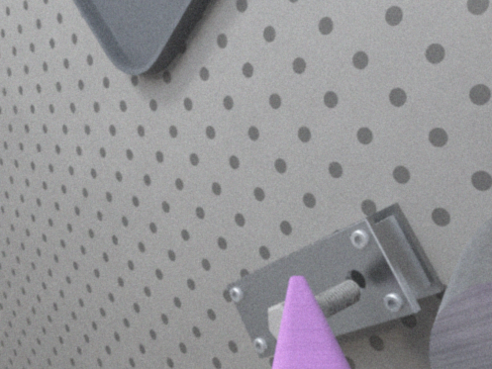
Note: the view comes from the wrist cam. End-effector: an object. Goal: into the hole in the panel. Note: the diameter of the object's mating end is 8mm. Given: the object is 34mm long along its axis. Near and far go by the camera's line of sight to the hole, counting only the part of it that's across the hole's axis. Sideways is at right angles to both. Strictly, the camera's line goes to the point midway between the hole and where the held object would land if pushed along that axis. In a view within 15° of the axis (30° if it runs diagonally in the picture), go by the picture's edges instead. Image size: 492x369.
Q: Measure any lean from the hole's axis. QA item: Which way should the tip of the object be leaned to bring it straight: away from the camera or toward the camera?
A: The tip should be leaned 6.3° away from the camera.
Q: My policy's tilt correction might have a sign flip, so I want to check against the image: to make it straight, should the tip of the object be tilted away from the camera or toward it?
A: The tip should be tilted away from the camera.
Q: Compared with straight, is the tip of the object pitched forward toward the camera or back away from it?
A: The tip is pitched forward toward the camera.
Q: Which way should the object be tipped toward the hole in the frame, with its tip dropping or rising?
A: rising
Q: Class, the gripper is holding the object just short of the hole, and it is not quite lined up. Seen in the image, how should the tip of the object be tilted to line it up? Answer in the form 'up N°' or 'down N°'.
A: up 5.2°
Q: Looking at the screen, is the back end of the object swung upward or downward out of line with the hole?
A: upward
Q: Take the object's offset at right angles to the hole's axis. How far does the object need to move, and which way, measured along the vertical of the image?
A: 2 mm toward the top
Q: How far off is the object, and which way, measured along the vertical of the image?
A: 2 mm toward the bottom
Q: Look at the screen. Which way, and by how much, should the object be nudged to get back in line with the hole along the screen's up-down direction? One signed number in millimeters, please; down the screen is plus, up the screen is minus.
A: -2 mm
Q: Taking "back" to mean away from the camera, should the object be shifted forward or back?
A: back
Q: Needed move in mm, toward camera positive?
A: -3 mm
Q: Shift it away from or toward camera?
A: Away
